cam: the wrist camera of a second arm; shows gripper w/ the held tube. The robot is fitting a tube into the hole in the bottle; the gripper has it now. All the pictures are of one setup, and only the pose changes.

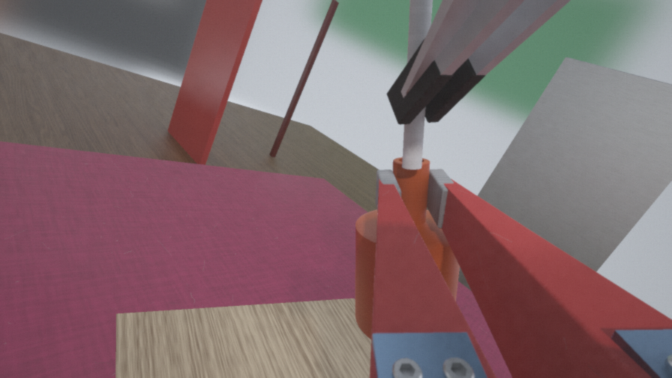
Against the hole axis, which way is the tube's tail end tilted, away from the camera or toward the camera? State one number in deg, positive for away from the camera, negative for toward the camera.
0
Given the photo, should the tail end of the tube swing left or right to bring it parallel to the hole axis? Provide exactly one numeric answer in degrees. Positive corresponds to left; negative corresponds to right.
0
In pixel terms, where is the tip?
(411, 167)

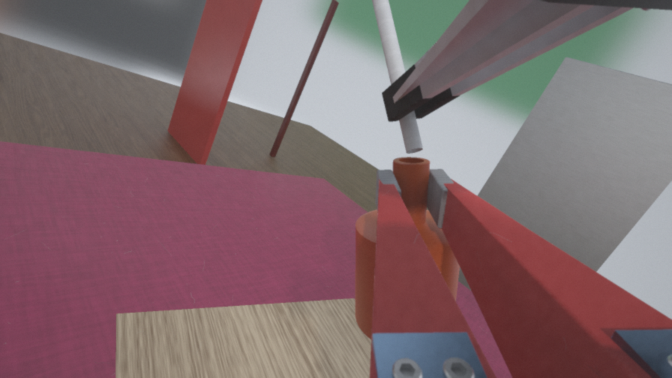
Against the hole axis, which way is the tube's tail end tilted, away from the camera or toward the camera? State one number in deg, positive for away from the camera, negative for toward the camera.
24
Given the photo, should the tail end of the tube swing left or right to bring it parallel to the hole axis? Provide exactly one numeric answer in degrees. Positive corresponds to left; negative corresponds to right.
-15
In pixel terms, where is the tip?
(414, 150)

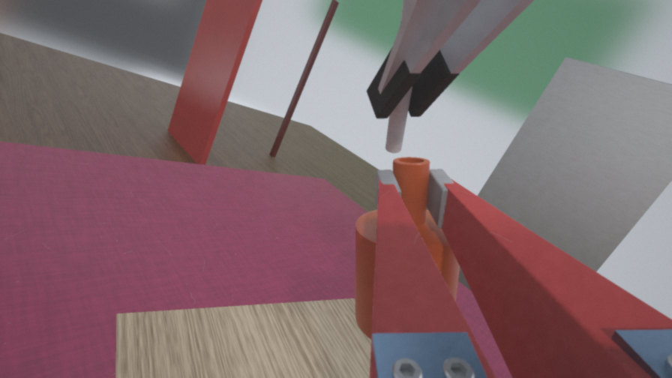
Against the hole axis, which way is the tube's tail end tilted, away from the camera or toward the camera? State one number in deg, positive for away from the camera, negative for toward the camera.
-30
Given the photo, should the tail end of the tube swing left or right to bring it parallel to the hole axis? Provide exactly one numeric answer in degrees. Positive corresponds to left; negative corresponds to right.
6
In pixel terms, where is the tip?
(393, 148)

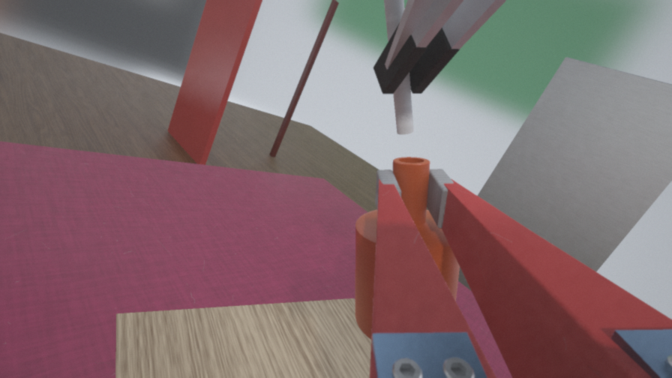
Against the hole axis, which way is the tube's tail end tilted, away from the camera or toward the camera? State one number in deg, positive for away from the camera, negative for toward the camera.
-8
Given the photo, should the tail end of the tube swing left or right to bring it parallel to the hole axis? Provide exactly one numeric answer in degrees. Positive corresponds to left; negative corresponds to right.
-7
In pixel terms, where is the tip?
(405, 132)

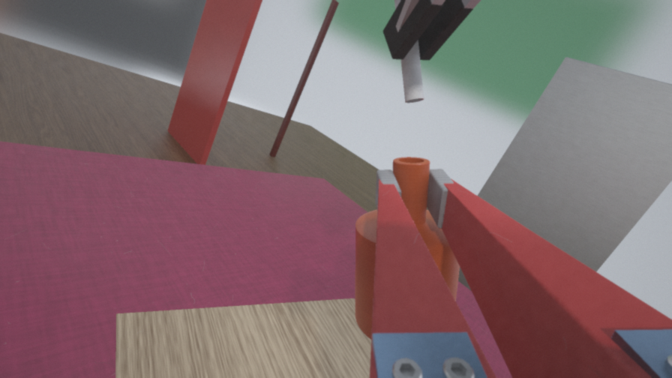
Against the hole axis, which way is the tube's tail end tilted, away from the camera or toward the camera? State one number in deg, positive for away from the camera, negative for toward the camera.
12
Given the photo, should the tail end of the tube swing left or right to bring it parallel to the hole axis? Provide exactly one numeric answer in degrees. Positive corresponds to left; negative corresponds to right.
-9
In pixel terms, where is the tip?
(414, 100)

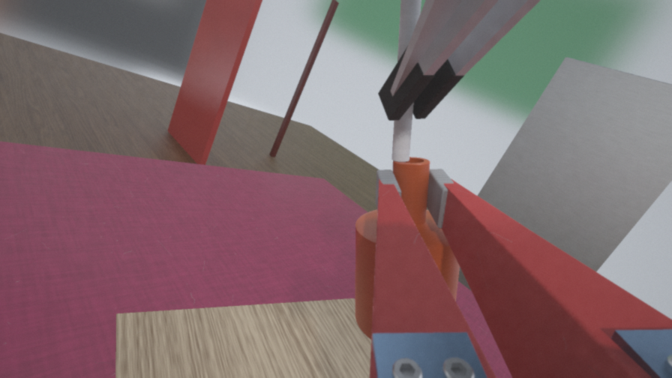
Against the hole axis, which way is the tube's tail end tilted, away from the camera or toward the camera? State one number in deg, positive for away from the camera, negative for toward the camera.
-2
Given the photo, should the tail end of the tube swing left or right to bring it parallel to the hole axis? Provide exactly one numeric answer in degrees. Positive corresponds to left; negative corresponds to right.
1
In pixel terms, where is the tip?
(400, 159)

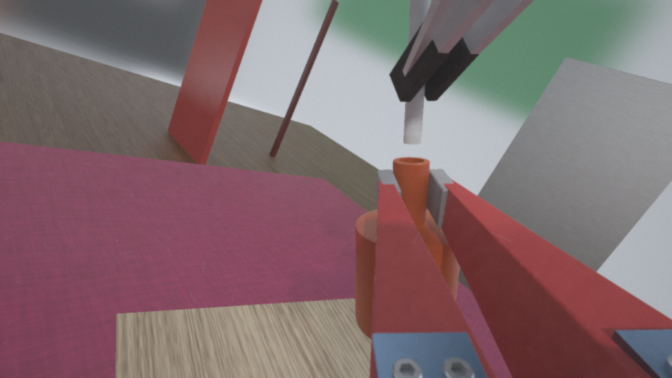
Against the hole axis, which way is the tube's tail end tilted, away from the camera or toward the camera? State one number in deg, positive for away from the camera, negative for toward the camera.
0
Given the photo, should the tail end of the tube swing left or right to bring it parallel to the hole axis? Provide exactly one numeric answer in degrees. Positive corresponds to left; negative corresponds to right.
0
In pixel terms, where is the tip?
(412, 143)

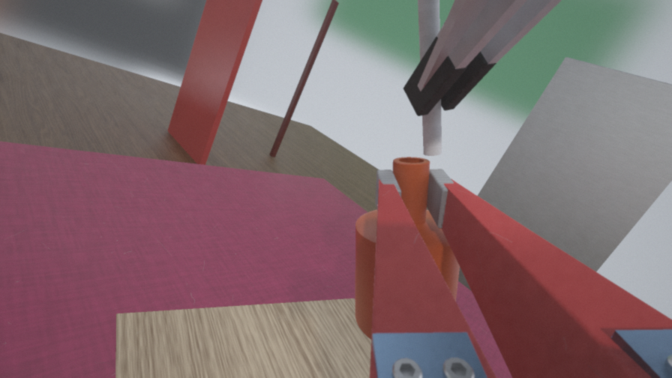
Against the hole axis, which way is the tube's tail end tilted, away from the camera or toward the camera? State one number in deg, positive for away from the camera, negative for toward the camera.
-4
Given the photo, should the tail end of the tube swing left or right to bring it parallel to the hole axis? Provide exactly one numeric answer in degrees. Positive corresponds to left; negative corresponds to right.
-6
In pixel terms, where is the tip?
(432, 153)
